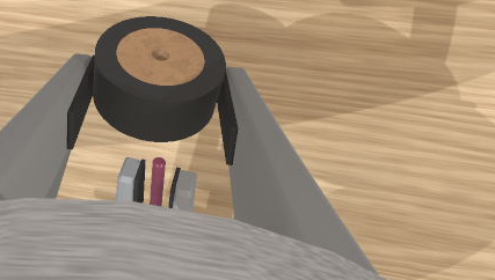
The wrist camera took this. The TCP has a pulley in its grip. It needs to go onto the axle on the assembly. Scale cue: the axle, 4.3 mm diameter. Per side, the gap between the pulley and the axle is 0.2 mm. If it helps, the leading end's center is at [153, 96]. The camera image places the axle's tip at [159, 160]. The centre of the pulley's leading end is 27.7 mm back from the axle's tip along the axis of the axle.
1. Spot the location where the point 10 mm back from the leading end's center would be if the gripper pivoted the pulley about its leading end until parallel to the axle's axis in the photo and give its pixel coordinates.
[155, 69]

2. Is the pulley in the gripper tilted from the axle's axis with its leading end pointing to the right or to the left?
Left

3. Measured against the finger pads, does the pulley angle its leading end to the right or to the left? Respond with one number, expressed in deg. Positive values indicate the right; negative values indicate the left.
-4

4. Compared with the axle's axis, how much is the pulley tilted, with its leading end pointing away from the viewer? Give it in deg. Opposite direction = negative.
2
